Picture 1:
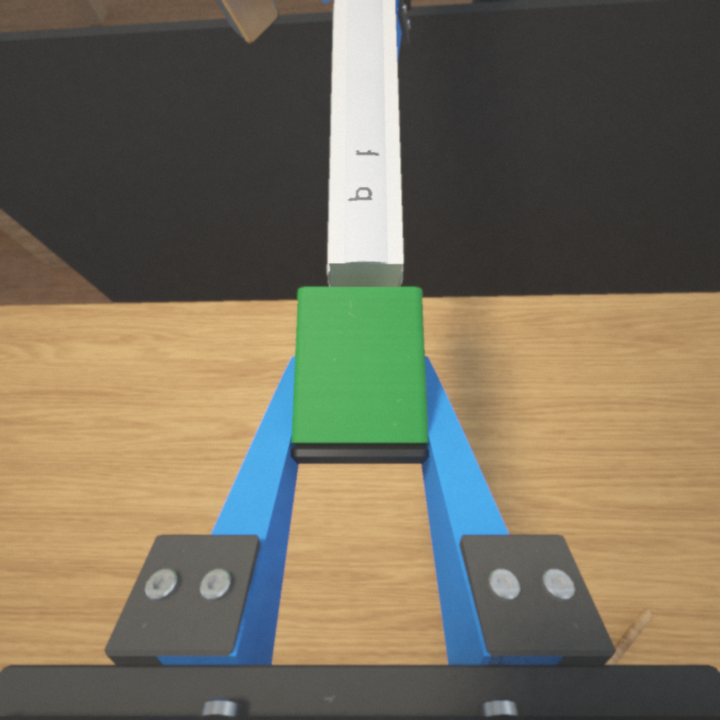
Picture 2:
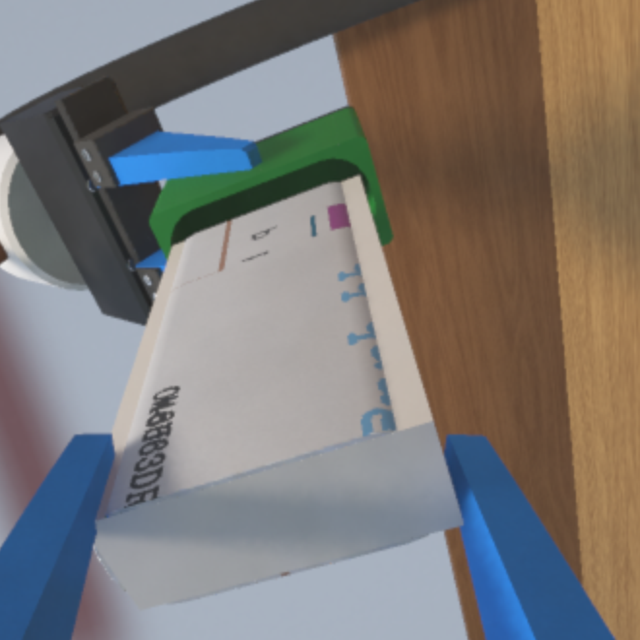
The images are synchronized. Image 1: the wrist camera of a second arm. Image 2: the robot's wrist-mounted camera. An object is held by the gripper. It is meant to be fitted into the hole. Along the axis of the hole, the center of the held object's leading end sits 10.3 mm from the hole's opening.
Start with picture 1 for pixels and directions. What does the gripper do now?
It's lined up and straight, so slide it straight in.

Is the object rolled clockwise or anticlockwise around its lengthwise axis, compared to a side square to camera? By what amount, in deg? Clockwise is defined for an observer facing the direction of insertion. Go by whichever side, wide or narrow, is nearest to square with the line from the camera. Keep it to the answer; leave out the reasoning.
anticlockwise, 1°

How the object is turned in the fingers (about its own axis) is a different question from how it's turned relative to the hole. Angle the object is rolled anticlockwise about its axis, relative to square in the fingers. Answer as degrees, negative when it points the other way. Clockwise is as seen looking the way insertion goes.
21
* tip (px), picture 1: (364, 302)
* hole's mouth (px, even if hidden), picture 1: (359, 330)
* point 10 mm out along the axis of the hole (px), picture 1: (359, 303)
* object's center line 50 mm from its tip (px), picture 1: (363, 181)
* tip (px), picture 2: (274, 246)
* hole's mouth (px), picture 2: (271, 229)
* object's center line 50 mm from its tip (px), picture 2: (272, 321)
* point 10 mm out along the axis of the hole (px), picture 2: (271, 241)
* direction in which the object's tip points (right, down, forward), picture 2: [0.01, -0.59, 0.80]
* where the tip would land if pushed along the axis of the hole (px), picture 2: (274, 233)
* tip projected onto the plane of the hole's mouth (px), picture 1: (364, 330)

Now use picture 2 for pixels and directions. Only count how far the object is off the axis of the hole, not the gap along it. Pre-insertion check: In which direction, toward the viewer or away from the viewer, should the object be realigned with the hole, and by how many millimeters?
Toward the viewer, 1.3 mm

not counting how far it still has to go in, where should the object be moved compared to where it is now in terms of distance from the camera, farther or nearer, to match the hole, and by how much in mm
nearer, 1.3 mm
